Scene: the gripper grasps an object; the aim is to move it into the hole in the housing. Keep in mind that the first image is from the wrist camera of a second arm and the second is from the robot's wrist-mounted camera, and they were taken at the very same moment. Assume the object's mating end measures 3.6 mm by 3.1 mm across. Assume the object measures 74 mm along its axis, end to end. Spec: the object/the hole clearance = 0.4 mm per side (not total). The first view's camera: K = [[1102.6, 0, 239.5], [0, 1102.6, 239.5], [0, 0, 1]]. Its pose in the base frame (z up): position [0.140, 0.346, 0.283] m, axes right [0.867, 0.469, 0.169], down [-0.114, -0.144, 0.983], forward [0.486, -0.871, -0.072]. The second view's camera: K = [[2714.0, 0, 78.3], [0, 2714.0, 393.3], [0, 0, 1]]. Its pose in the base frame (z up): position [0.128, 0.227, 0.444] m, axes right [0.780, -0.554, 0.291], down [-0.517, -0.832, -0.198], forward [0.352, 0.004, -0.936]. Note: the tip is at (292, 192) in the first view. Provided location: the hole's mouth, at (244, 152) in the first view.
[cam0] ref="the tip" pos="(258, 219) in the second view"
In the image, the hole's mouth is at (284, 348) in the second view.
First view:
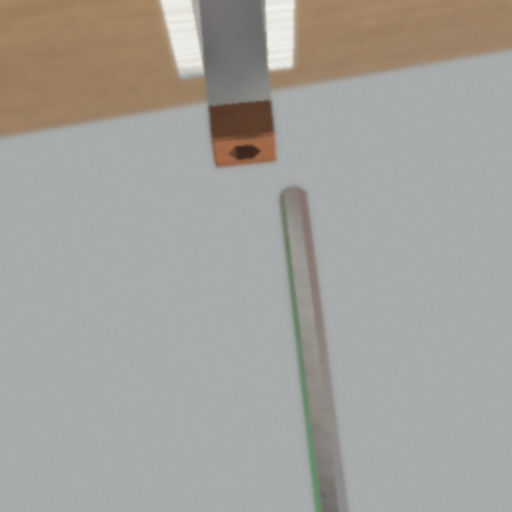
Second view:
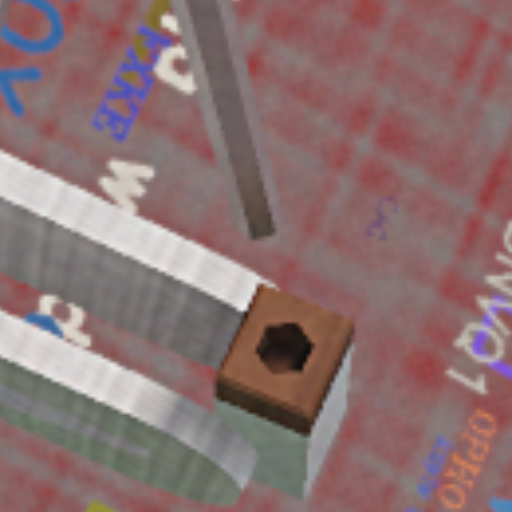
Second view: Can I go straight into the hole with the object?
Not yet. Tilt the object's tail end 6.0 degrees to the right and 2.7 degrees toward the viewer, pivoting on its tip. Roll it 8.8 degrees clockwise, as seen from its tail end. Shift the object 0.002 m to the right and 0.007 m toward the viewer. Then guide it straight in.
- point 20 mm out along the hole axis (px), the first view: (258, 293)
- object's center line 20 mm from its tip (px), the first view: (310, 336)
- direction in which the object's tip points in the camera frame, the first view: [-0.08, -0.85, 0.52]
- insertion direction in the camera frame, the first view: [-0.08, -0.90, 0.42]
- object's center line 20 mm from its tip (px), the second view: (226, 97)
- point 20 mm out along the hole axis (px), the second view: (287, 256)
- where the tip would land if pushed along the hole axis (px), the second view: (258, 261)
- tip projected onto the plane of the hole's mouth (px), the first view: (285, 131)
